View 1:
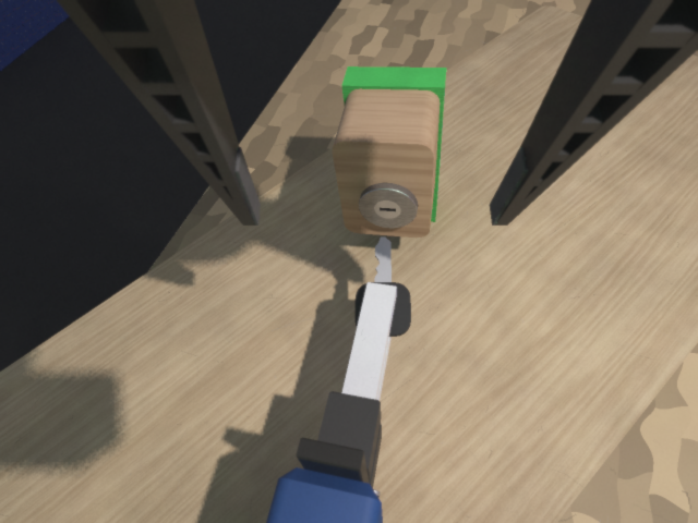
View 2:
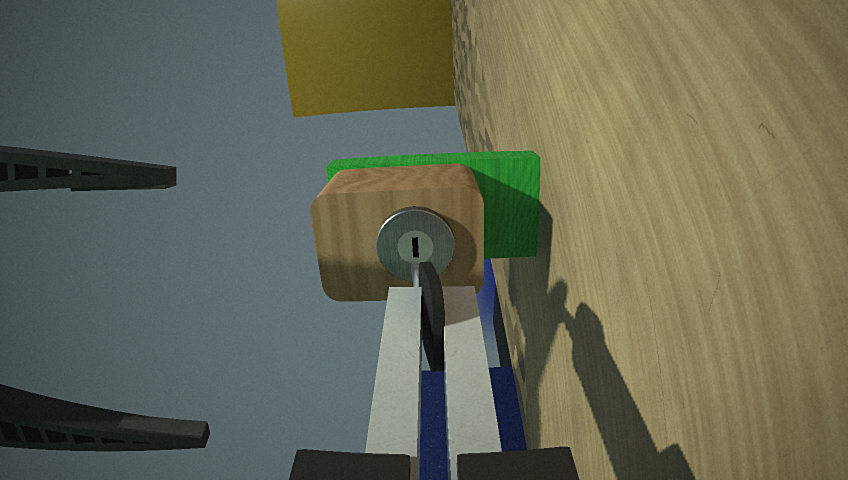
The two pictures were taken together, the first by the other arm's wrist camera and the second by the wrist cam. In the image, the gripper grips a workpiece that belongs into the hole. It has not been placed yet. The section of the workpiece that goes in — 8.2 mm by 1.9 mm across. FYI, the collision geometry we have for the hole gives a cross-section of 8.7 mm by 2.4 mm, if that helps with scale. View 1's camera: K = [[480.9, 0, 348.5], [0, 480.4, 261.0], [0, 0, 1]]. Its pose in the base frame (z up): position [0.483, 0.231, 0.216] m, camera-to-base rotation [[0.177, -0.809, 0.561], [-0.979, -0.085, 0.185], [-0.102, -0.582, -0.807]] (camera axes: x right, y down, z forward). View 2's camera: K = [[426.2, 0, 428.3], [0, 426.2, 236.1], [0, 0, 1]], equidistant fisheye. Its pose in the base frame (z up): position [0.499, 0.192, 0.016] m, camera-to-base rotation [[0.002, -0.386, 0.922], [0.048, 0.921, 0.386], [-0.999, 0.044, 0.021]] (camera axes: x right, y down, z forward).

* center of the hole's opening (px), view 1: (387,209)
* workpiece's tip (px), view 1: (382,237)
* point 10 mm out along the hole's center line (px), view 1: (385,224)
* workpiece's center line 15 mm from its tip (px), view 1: (382,264)
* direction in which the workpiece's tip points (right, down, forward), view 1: [0.03, -0.90, 0.44]
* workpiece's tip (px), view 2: (413,269)
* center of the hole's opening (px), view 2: (415,247)
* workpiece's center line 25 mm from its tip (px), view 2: (423,296)
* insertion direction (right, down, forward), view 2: [0.00, -0.39, 0.92]
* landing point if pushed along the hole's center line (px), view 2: (415,247)
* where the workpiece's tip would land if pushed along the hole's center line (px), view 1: (387,209)
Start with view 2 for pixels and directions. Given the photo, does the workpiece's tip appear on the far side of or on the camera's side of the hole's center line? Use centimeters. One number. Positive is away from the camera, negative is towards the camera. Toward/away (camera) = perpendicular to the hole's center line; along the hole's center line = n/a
-0.02
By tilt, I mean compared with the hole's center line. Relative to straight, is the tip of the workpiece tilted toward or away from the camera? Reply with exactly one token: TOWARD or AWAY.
AWAY
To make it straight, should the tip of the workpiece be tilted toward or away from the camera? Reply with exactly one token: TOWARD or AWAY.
TOWARD
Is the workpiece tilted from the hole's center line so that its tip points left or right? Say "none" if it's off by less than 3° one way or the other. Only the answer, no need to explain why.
left
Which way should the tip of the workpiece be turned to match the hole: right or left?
Right
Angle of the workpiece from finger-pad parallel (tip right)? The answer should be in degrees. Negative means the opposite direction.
-9
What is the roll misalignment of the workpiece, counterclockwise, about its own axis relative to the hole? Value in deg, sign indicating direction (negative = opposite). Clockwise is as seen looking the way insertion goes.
-2
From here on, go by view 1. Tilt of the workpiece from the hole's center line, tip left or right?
left
